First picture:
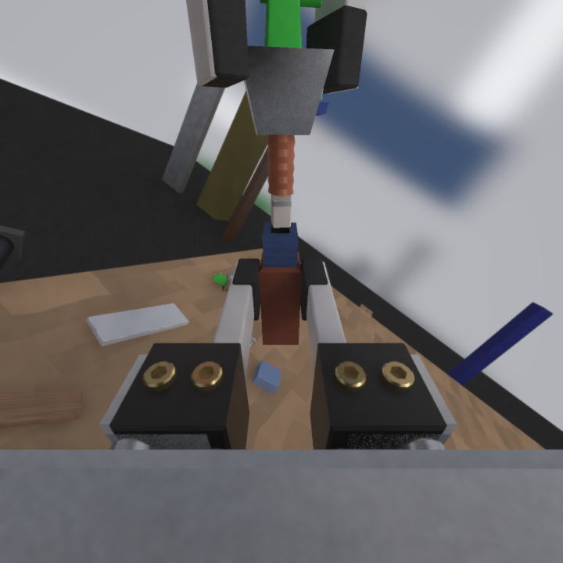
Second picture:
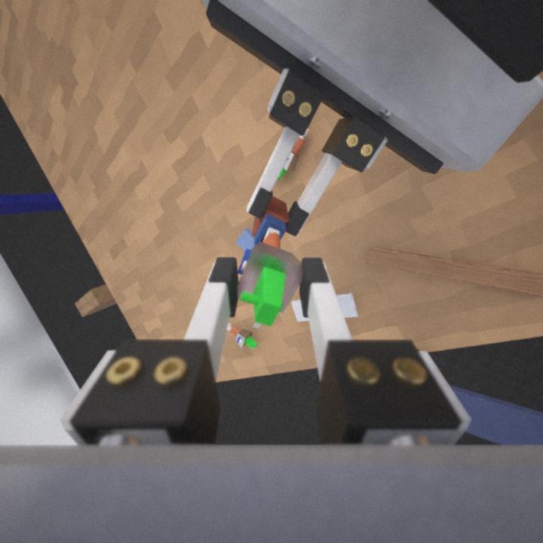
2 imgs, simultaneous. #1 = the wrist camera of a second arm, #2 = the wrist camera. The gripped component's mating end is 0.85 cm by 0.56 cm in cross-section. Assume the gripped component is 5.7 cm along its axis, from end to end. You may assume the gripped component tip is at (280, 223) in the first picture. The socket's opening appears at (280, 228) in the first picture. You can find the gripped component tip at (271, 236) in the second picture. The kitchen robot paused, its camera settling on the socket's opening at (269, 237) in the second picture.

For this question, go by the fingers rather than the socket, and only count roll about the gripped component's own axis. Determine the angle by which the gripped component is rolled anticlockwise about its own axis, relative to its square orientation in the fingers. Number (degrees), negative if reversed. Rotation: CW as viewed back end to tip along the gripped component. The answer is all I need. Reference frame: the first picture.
-21
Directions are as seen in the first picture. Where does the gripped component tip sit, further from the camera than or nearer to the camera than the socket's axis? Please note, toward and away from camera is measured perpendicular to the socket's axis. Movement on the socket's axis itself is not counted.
Nearer
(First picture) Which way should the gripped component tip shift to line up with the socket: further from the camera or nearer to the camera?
Further
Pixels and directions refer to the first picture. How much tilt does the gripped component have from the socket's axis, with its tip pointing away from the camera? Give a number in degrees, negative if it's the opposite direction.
-1
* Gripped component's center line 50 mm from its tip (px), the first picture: (281, 9)
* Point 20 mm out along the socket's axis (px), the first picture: (280, 163)
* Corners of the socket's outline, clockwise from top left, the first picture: (271, 224), (289, 224), (290, 233), (270, 233)
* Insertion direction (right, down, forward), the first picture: [0.00, 0.86, 0.51]
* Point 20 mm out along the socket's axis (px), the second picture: (269, 256)
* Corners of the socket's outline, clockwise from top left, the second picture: (268, 227), (279, 232), (271, 247), (260, 241)
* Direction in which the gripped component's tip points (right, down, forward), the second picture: [0.02, -0.55, 0.84]
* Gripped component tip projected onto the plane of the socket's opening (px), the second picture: (271, 234)
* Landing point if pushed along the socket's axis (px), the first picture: (280, 230)
